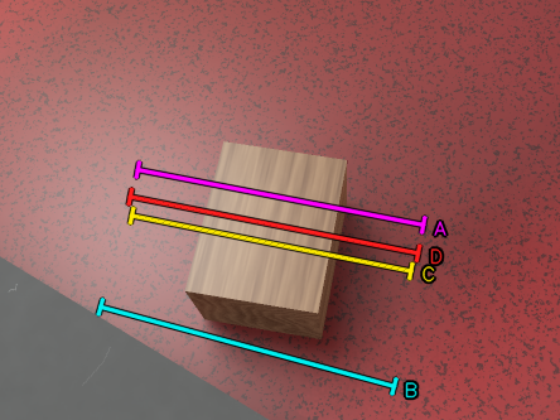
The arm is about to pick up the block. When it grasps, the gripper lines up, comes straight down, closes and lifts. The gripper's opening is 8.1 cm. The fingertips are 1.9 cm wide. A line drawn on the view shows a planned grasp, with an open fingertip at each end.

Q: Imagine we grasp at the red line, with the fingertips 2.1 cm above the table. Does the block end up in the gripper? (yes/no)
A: yes
